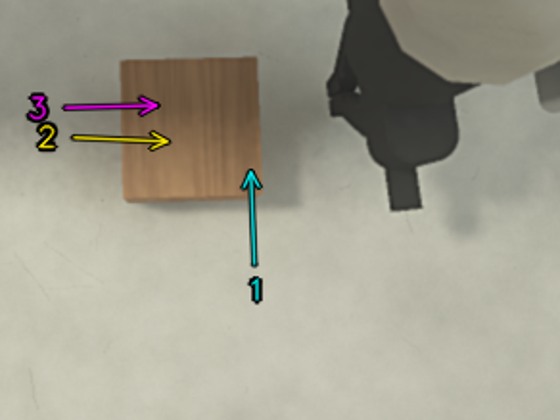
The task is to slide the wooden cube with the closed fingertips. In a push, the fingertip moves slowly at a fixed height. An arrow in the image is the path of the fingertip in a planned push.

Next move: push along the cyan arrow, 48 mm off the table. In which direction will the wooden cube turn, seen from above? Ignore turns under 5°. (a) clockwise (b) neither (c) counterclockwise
c
